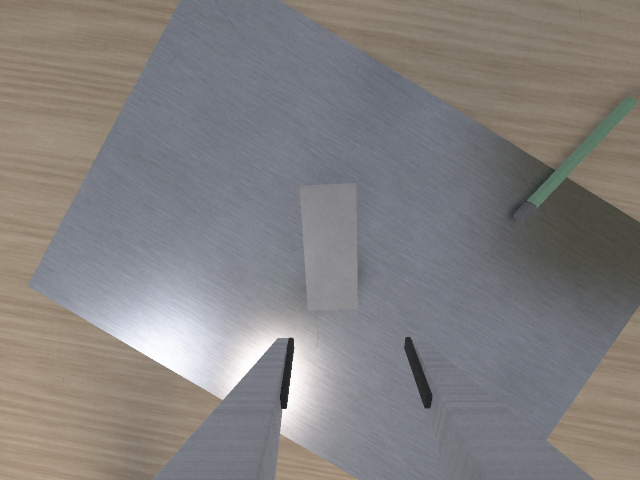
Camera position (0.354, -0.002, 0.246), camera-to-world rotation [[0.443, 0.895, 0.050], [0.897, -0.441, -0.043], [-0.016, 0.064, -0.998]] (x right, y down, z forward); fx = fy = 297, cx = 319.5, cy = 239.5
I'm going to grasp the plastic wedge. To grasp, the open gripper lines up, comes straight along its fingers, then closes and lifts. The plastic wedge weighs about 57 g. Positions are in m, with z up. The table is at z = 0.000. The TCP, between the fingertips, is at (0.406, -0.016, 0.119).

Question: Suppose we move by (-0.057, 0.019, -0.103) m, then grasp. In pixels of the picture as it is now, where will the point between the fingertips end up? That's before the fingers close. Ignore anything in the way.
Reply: (328, 211)

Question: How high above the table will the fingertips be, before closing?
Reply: 0.016 m

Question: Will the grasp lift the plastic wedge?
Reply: Yes.
